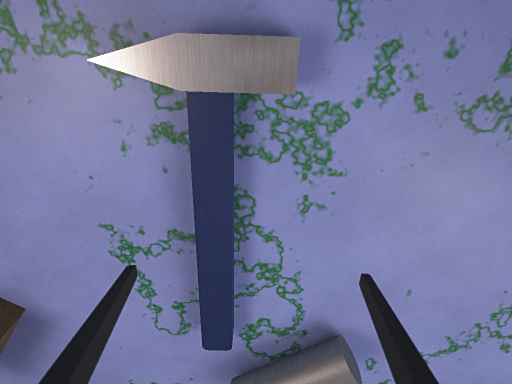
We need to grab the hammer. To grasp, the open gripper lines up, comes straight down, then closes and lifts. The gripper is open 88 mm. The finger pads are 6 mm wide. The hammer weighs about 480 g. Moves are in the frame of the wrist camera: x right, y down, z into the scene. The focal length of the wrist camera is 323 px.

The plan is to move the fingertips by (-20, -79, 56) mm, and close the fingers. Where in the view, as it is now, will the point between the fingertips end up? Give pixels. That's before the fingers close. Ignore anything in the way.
(215, 109)

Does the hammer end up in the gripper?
Yes.

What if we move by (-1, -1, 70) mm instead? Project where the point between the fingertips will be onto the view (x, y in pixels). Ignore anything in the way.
(250, 243)

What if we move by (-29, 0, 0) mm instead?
(174, 273)
